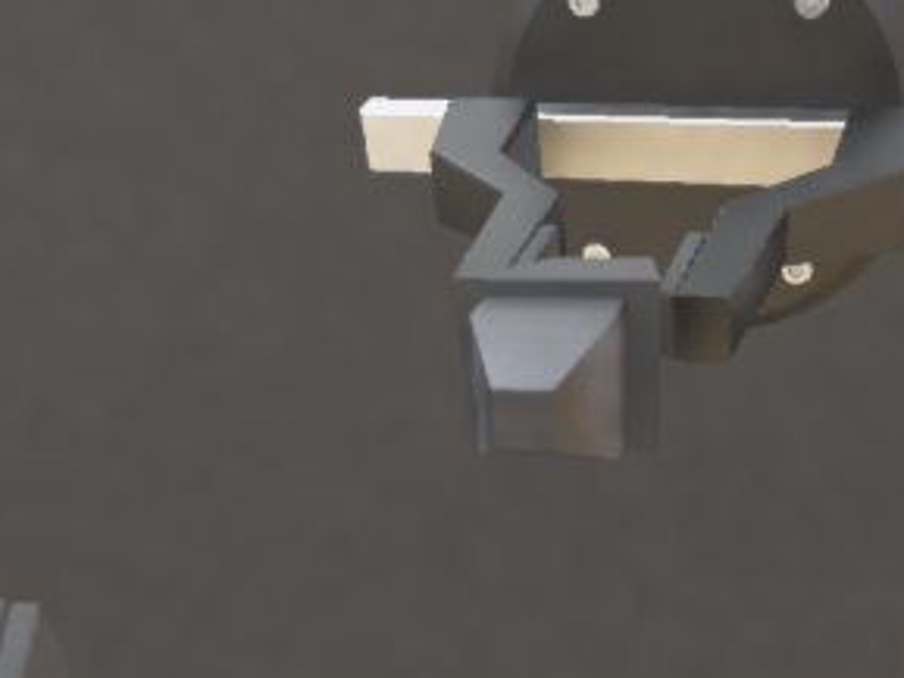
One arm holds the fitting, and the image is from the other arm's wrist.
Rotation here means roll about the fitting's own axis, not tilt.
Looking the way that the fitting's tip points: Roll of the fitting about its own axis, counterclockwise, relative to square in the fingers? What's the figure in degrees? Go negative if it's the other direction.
-2
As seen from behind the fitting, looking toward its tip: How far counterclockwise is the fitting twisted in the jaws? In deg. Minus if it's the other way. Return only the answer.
-2
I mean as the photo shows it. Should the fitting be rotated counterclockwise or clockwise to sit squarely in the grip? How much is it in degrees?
clockwise, 2°
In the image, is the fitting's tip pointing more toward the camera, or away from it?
toward
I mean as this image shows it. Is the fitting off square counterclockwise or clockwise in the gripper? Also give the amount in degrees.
counterclockwise, 2°
